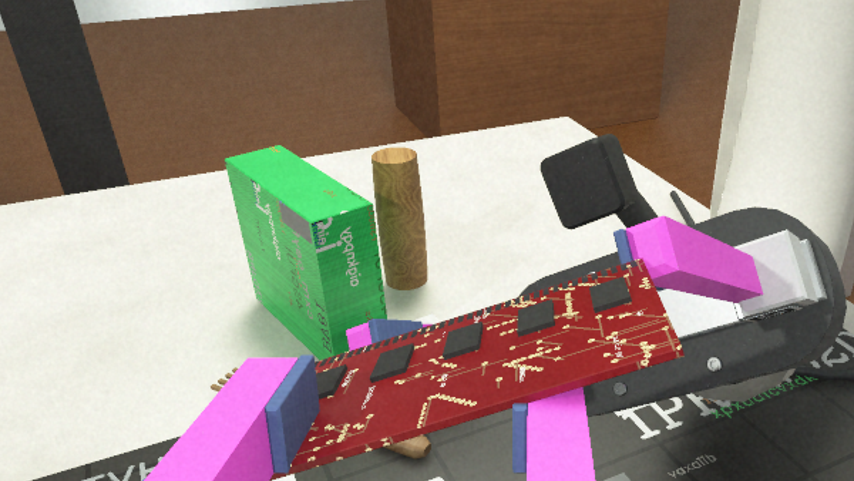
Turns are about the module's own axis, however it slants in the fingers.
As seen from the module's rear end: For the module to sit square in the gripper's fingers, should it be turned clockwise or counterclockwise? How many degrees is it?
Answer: 19° clockwise
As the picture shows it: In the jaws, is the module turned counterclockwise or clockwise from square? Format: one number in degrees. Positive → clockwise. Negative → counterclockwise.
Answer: -19
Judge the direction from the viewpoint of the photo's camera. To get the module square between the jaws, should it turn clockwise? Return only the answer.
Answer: yes
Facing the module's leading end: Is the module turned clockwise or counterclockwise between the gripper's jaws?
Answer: clockwise
